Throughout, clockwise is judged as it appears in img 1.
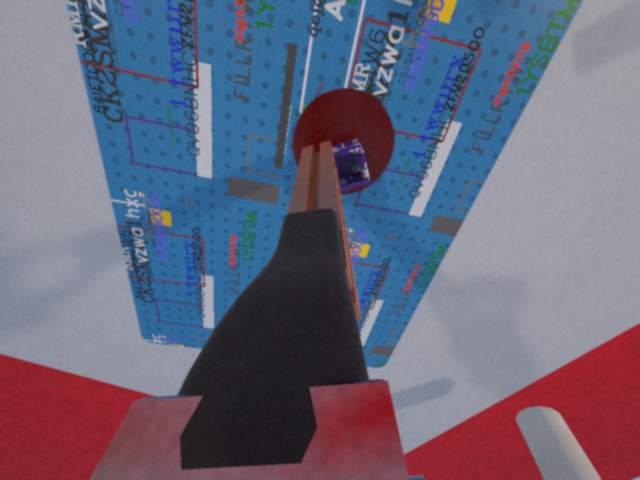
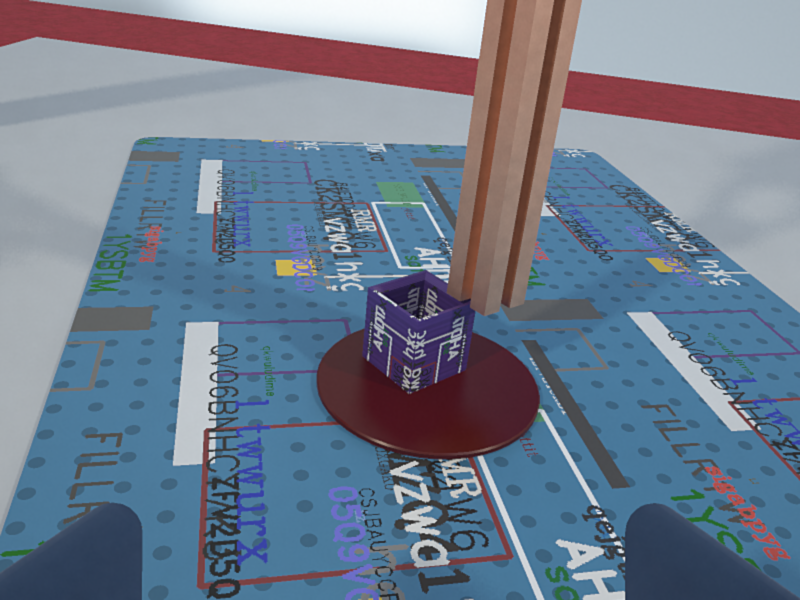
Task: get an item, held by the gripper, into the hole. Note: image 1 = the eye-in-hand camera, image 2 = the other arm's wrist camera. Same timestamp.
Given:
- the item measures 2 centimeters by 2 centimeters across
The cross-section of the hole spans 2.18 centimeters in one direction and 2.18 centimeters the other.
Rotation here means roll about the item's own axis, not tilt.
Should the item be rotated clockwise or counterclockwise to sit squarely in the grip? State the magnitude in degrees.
clockwise, 6.0°
